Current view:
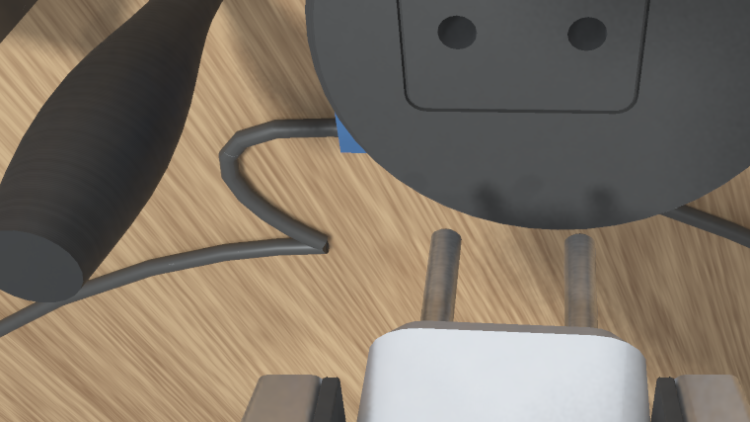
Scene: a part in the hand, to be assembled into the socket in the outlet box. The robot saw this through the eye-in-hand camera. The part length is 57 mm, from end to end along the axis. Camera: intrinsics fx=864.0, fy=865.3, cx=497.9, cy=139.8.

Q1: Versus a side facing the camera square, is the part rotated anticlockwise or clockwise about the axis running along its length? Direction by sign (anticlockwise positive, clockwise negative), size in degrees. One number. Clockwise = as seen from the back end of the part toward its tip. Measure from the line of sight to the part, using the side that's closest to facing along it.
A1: 1.4

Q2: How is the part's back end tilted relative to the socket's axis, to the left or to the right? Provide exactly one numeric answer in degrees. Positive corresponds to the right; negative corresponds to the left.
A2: -1.6

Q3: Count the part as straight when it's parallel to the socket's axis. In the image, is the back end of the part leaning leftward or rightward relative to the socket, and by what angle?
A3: Leftward, 1.6°

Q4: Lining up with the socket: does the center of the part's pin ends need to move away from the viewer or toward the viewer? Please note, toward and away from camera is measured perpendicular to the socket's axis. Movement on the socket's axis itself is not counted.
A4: Toward

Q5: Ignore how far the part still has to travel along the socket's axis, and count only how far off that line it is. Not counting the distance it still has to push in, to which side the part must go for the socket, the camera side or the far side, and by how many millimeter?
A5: To the camera side, 21 mm.

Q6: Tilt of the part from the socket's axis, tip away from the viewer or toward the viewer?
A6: Toward

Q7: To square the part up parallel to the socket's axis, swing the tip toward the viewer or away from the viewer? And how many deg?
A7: 6.8° away

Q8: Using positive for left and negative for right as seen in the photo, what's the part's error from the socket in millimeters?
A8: +1 mm

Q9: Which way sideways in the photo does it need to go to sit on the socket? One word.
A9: right

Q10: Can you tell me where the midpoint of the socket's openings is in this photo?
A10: [522, 33]

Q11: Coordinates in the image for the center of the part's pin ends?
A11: [512, 238]

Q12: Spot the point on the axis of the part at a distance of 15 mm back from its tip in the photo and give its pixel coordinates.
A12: [508, 329]

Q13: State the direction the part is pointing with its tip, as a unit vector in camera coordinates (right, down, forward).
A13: [0.05, -0.72, 0.70]

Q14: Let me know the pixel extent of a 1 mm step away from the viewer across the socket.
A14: 5.9

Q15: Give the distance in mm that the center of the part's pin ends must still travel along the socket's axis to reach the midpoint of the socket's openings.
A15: 21 mm

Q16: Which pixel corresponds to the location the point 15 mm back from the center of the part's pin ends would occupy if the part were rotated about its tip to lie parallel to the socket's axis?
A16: [511, 321]

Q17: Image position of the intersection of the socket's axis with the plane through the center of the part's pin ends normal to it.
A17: [521, 120]

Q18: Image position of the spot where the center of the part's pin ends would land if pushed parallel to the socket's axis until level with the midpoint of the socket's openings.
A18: [514, 146]
